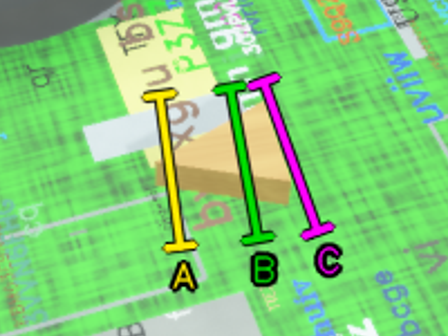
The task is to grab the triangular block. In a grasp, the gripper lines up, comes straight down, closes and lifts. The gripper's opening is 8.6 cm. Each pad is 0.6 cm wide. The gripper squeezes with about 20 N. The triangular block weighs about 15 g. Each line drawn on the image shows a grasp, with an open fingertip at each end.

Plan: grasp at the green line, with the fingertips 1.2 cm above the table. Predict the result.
It's held firmly, and lifts cleanly.
